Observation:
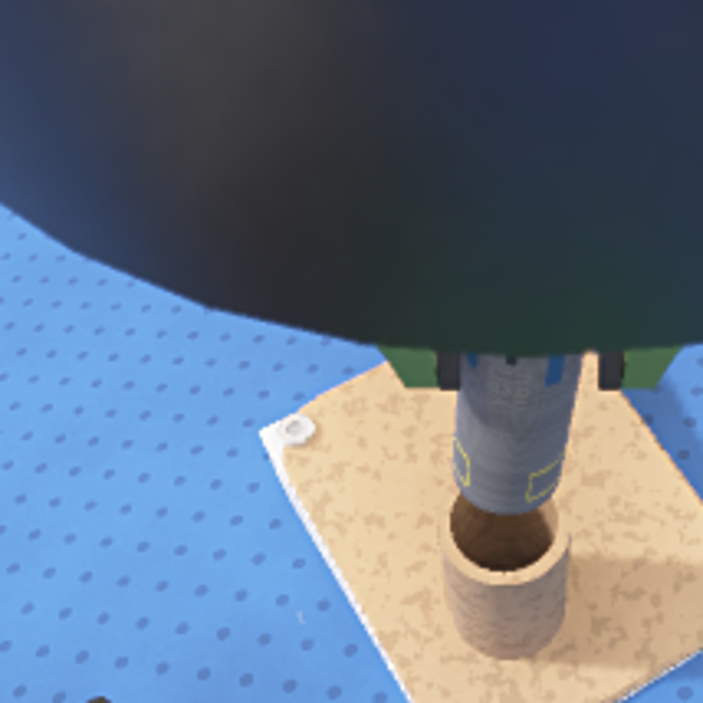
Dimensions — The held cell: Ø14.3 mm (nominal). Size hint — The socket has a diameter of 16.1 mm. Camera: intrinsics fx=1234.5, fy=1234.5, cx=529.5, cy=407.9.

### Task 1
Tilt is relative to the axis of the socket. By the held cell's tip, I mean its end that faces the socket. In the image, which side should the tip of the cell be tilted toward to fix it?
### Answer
Right
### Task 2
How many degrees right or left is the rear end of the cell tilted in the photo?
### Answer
5° right.
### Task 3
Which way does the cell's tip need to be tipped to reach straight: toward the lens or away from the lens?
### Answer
Away from the lens, by 8°.
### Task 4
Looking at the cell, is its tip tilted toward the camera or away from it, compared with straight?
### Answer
toward
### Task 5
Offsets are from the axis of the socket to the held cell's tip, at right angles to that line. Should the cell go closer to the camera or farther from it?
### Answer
Farther
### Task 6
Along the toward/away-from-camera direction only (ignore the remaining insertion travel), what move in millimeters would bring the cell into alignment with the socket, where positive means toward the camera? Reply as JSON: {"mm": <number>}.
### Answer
{"mm": -1.8}
